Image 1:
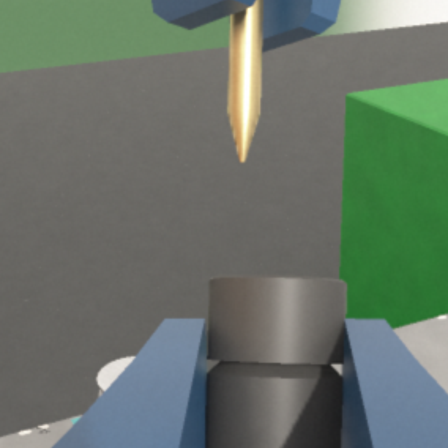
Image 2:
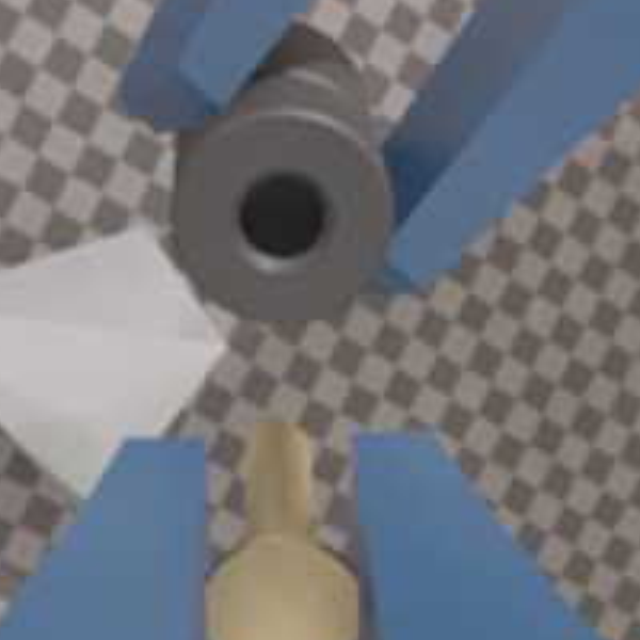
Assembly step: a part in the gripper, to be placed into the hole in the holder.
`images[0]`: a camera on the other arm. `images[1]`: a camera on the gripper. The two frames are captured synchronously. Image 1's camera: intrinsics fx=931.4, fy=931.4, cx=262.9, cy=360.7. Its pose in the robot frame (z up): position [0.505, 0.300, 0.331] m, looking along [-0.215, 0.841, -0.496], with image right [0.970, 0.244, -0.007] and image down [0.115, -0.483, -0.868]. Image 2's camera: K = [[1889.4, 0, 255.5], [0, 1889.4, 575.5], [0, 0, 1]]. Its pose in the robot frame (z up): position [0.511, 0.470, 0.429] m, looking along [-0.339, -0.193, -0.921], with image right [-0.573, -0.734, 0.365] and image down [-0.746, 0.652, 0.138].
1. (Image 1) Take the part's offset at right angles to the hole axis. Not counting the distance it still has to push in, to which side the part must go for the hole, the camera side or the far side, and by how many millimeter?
To the camera side, 8 mm.
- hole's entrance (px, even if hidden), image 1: (278, 279)
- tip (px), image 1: (242, 162)
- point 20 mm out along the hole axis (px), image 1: (282, 137)
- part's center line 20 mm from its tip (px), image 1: (246, 28)
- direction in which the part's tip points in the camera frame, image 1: [-0.03, 1.00, 0.00]
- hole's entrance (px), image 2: (282, 221)
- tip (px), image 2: (276, 410)
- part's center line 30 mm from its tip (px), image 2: (282, 603)
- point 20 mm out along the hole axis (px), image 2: (290, 306)
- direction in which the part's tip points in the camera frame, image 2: [0.00, -0.50, 0.86]
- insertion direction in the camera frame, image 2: [-0.02, -0.49, 0.87]
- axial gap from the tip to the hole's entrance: 18 mm
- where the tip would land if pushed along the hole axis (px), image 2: (270, 327)
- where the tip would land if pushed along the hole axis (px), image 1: (238, 282)
